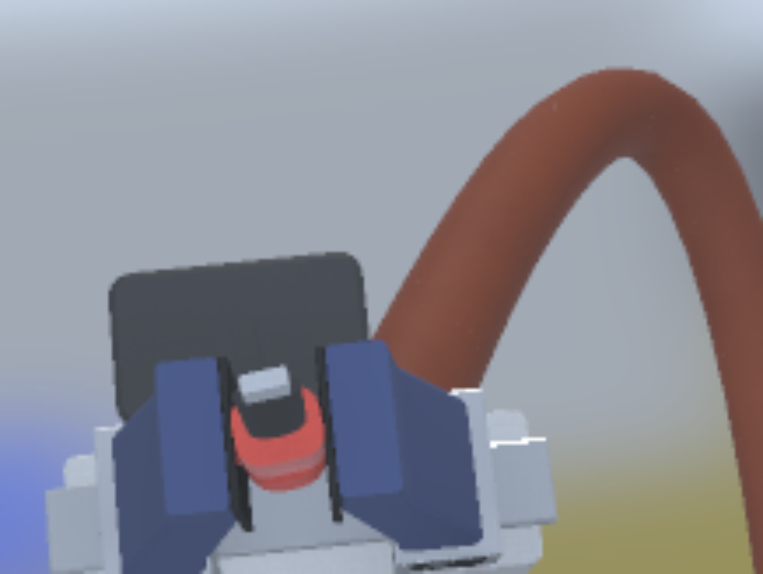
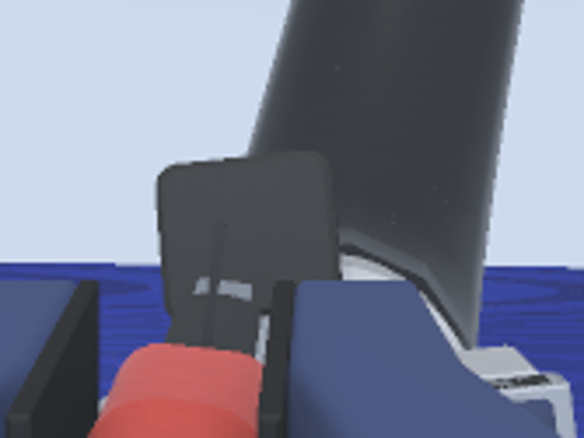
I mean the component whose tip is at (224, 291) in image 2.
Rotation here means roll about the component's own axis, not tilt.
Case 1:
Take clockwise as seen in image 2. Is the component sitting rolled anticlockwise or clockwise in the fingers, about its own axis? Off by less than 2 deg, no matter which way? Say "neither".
Clockwise
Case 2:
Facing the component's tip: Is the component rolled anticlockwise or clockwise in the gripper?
Anticlockwise
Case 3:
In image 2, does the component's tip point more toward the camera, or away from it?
Away
